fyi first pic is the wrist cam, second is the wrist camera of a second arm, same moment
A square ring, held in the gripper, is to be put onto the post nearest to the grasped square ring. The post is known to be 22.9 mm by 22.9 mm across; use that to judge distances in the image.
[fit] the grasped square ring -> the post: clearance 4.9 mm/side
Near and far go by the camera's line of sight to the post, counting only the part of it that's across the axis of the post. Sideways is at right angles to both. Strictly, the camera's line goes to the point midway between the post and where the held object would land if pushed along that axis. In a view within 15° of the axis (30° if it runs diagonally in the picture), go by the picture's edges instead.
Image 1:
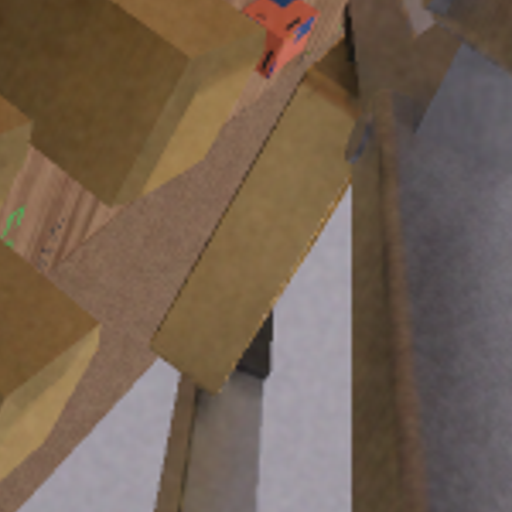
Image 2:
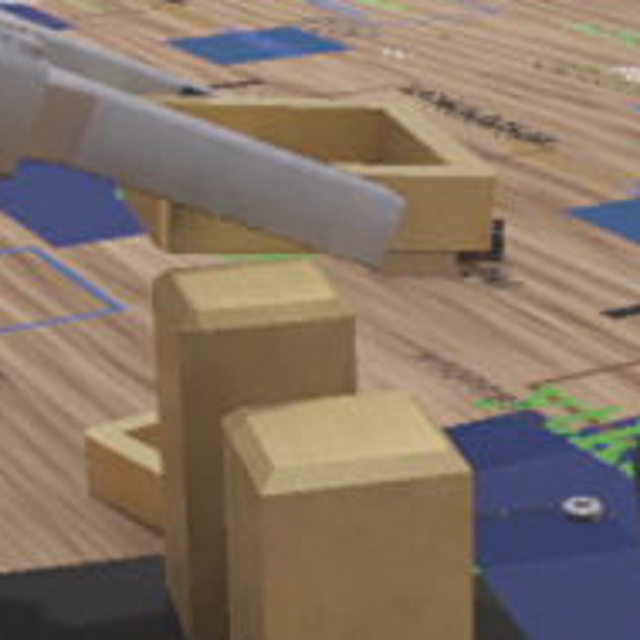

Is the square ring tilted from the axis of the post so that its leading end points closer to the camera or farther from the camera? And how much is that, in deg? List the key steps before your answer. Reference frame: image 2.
If it were straight, the square ring would be seen about 74° from end-on
It's seen about 75° from end-on
Its tail end leans 75 - 74 = 1° farther from the camera, so its leading end points closer to the camera
=> Closer, 1°

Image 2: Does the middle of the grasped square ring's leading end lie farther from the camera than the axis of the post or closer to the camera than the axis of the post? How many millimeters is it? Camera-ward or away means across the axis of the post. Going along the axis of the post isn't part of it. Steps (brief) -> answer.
Image 2: leading end at [289, 208], post at [250, 283]
Image 1: leading end at [278, 153], post at [204, 121]
Let g be the gap along the axis, d the offset away from image 2's camera, and s the offset to the right in image 2
s ≈ 5.4 mm
In image 2 it looks 9.6 mm out along the axis: 0.95 g + 0.3 d = 9.6
In image 1 it looks -2.5 mm across the axis (down is positive): -0.96 d - 0.28 s = -2.5
Solving: g = 9.8 mm, d = 1.0 mm
=> Farther, 1.0 mm

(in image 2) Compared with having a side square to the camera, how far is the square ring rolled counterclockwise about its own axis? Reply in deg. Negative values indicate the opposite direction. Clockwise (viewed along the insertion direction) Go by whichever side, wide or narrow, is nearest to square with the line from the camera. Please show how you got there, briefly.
Across its leading end, its midline runs from [127, 207] to [444, 208]
Square to the camera, that would run from [125, 196] to [451, 219]
So it's rolled about 15° counterclockwise
=> 15

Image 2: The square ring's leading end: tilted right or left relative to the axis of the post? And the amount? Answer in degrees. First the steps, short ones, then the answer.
Leading end at [289, 208]
10 mm back along its center line: [294, 133]
If it were straight, that would be at [287, 133]
The difference has a component of 7.3 px right
At about 7.75 px/mm, that's 7.3 / 7.75 = 0.9 mm
Its tail end leans asin(0.9 / 10) = 5° that way, so its leading end points left
=> Left, 5°

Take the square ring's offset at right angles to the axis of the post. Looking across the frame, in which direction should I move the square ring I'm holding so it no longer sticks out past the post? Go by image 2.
To the left.

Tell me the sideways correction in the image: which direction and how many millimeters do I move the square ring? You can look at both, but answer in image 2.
Left, 5.4 mm
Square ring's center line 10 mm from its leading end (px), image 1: [340, 195]
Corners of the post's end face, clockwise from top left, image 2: [167, 268], [306, 256], [336, 298], [190, 311]
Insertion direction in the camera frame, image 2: [0.00, 0.95, 0.30]
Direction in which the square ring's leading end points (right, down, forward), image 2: [-0.09, 0.96, 0.27]
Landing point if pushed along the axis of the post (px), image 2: [291, 279]
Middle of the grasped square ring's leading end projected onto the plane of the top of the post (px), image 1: [222, 111]

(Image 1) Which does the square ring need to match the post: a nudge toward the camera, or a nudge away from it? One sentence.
It needs a nudge toward the camera.

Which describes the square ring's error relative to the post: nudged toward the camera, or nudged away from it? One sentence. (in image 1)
It's nudged away from the camera.
